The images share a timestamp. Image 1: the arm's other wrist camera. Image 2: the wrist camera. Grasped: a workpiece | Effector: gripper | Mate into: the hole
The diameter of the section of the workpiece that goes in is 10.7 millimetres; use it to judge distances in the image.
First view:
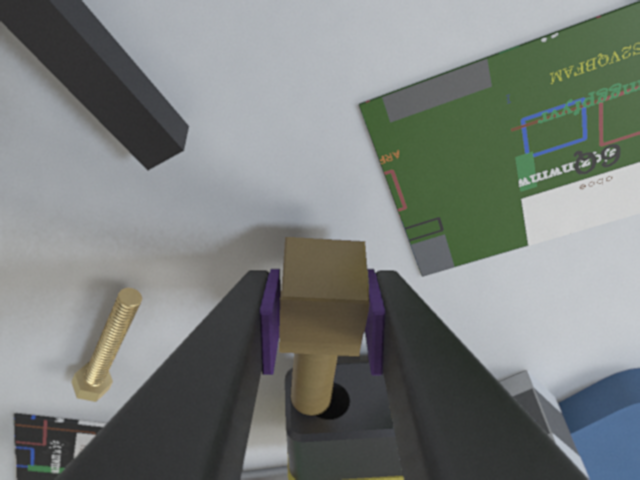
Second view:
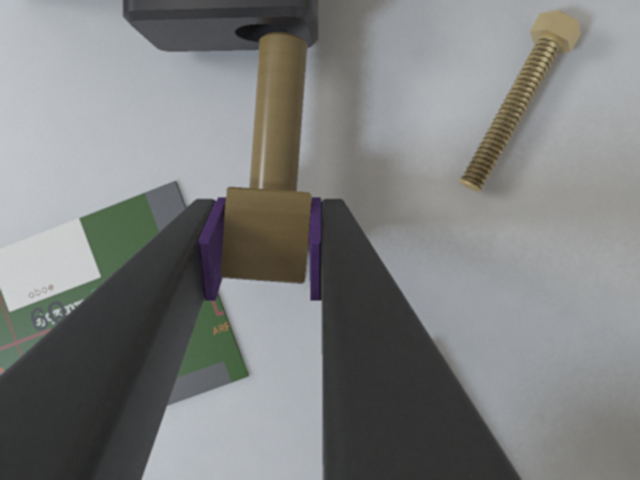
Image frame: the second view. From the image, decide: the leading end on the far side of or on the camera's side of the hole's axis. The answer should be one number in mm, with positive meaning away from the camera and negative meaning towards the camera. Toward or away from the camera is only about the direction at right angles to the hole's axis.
-1
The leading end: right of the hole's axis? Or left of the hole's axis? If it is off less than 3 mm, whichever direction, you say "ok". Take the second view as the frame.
Right
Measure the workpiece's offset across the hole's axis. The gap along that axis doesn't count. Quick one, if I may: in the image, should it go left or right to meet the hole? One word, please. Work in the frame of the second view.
left
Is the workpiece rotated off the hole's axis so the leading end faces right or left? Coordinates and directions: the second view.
Right
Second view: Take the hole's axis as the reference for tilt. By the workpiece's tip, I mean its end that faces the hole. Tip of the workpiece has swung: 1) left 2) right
2
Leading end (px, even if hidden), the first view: (310, 397)
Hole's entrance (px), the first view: (328, 400)
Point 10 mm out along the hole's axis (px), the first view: (329, 380)
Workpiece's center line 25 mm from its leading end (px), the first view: (316, 345)
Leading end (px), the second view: (283, 40)
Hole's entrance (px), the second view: (261, 33)
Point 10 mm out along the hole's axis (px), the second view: (261, 78)
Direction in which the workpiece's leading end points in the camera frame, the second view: [0.07, -1.00, -0.01]
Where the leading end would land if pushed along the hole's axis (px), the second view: (283, 33)
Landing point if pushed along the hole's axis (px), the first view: (310, 401)
